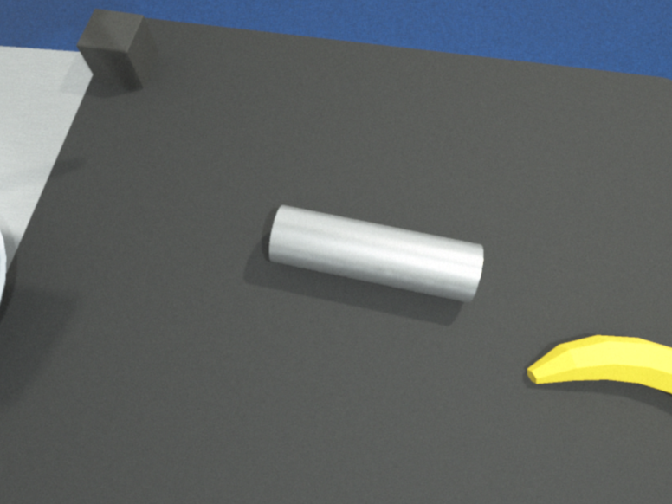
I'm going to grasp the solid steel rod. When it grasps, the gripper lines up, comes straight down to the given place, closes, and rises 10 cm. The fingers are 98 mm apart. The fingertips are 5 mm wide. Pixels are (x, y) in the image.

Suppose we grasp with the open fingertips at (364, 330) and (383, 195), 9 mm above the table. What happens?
It's held firmly, and lifts cleanly.
